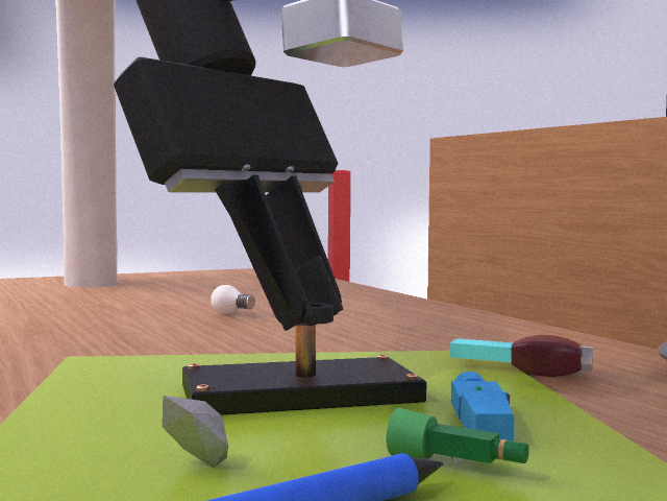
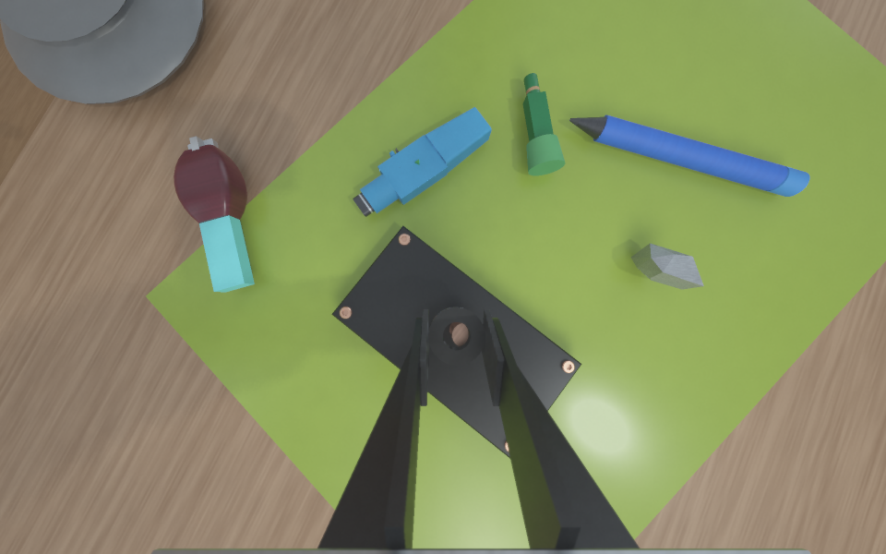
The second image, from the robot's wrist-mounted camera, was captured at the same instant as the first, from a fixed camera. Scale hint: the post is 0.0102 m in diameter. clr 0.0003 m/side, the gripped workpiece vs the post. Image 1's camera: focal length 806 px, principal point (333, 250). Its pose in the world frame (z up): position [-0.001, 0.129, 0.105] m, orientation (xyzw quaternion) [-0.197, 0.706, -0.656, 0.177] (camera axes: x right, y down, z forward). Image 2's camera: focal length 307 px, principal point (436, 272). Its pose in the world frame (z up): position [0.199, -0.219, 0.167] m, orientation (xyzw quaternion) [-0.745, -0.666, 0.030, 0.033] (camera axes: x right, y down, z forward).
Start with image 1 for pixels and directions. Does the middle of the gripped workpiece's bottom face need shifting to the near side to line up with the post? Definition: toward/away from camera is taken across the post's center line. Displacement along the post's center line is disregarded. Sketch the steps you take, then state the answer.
Leading end at (311, 320), post at (305, 324)
Gap along the axis ≈ 1.3 mm
Pushed straight on, it lands at (311, 323)
Its miss has a component of 0.8 px to the far side
Scale that way ≈ 0.33 px/mm
Offset = 0.8 / 0.33 = 2.4 mm
Answer: Yes
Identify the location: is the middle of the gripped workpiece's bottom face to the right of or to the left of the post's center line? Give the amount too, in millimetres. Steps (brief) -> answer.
Leading end at (311, 320), post at (305, 324)
Gap along the axis ≈ 1.3 mm
Pushed straight on, it lands at (311, 323)
Its miss has a component of 5.8 px right
Scale that way ≈ 1.99 px/mm
Offset = 5.8 / 1.99 = 2.9 mm
Answer: Right, 2.9 mm
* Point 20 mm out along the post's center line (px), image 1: (305, 284)
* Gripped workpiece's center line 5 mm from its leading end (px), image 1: (311, 311)
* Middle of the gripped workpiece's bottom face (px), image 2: (455, 334)
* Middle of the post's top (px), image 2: (464, 335)
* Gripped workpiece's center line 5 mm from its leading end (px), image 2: (456, 335)
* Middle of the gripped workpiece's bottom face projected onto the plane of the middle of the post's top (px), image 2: (455, 333)
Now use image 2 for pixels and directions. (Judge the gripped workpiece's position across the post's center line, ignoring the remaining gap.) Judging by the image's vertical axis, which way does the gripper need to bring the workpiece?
Down
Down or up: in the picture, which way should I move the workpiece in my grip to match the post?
down
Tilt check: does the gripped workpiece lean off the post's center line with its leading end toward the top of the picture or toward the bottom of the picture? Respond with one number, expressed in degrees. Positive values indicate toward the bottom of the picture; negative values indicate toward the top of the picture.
0
